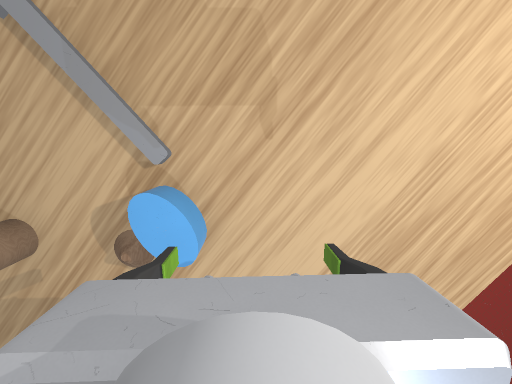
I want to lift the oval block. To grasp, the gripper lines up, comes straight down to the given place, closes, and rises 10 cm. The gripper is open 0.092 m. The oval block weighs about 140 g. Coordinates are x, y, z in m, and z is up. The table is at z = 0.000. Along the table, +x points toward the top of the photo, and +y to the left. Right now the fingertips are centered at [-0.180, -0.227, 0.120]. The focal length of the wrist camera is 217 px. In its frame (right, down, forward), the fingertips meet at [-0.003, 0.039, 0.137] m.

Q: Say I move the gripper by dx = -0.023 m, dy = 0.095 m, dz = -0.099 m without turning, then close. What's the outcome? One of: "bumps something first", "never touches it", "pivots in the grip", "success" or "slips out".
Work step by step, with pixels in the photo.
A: Open fingertips: [121, 232] and [206, 231]
Their height above the table: 0.021 m
Way in: clear.
The fingers overlap it by 0.022 m from their tips.
Width at the pads: 0.057 m
Once gripped, the pads press on it about 15° from head-on.
Weight: about 140 g
Center of mass: [171, 223], 0.010 m horizontally from the middle of where it's gripped
The pads can hold that.
Answer: success
